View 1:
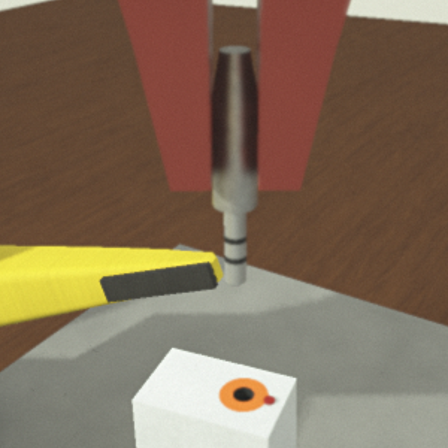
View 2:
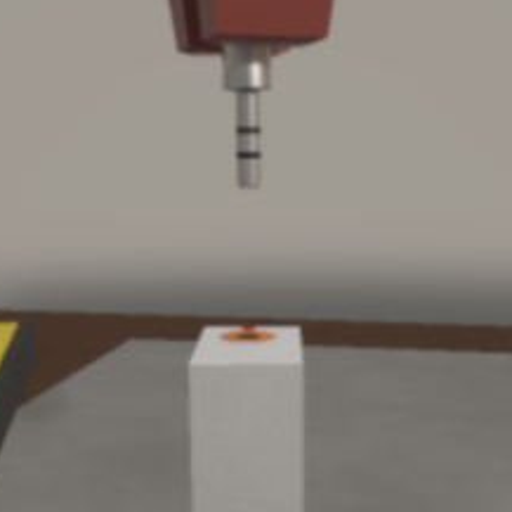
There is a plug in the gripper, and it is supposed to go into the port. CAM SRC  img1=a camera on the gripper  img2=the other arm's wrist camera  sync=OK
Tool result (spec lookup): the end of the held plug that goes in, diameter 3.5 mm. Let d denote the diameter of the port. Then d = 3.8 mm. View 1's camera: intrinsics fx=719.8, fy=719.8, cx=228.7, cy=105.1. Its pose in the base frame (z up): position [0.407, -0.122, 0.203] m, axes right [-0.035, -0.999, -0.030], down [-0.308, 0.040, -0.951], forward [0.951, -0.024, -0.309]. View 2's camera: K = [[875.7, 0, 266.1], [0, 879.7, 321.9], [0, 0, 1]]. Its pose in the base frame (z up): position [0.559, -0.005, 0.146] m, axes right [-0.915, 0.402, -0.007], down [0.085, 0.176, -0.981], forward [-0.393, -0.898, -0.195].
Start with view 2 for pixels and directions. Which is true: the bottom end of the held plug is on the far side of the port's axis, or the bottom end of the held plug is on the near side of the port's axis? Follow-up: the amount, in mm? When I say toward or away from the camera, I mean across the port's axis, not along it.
Near side, 0.6 mm
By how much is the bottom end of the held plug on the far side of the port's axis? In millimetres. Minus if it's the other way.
-0.6
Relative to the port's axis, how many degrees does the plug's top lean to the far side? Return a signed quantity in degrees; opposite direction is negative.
+1
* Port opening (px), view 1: (243, 394)
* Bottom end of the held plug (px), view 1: (235, 282)
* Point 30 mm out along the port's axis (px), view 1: (239, 238)
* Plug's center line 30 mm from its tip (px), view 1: (235, 106)
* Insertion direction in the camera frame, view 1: [0.03, 0.95, 0.31]
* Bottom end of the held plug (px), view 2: (249, 188)
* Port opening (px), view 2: (247, 336)
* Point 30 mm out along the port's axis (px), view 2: (245, 134)
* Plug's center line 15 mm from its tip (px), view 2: (247, 81)
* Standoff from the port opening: 22.3 mm
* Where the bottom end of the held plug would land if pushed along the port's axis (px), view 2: (250, 337)
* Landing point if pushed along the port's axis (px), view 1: (239, 395)
